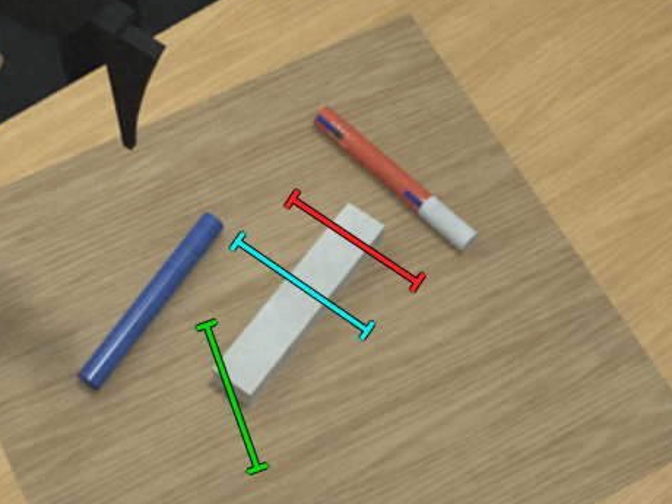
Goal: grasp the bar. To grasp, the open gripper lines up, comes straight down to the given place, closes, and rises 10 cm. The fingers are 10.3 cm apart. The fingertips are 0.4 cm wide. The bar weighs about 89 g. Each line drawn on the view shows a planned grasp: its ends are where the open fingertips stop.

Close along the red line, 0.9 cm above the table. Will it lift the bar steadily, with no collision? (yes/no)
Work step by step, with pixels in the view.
Open fingertips: [292, 198] and [417, 282]
Way in: clear.
The fingers overlap it by 1.3 cm from their tips.
Width at the pads: 2.8 cm
Once gripped, the pads press on it head-on.
Weight: about 89 g
Center of mass: [300, 303], 6.0 cm horizontally from the middle of where it's gripped
The pads can hold that.
Answer: yes
